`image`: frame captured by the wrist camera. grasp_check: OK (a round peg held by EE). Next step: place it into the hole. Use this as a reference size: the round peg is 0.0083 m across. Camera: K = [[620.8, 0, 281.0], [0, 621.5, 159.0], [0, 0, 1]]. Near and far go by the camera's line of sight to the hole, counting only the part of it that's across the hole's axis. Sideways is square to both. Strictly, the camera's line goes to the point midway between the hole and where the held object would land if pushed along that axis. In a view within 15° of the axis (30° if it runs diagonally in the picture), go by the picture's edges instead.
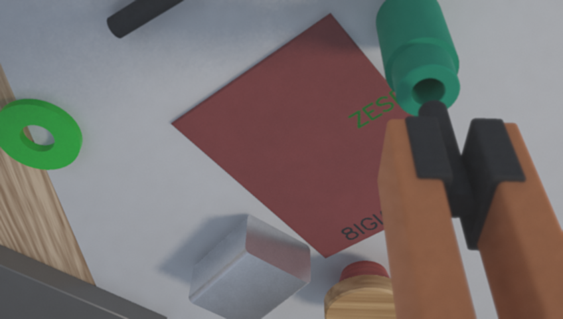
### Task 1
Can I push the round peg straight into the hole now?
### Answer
Yes. It's lined up and straight, so slide it straight in.

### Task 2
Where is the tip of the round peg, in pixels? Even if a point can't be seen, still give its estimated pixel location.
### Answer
[432, 111]

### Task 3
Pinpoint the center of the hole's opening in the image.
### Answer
[428, 92]

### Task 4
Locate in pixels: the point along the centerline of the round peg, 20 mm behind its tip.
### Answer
[444, 157]

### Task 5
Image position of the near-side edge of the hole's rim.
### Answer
[424, 79]

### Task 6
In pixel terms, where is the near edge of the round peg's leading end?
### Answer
[429, 100]

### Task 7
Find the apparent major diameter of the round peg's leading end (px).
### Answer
30

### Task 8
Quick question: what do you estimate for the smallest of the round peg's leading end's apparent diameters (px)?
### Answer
23

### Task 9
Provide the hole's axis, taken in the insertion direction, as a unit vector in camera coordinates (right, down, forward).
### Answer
[0.02, -0.66, 0.75]

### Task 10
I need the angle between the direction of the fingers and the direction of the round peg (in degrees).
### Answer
0

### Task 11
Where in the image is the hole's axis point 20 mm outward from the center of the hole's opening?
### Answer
[439, 134]

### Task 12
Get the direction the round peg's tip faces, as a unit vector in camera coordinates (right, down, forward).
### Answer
[0.02, -0.66, 0.75]

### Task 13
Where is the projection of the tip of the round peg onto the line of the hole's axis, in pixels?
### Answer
[433, 112]

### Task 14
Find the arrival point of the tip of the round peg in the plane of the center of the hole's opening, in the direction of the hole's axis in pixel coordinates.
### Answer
[427, 92]

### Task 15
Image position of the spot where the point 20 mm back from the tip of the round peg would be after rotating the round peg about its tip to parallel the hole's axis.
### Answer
[444, 157]

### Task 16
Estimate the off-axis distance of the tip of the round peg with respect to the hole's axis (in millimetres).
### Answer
0.2
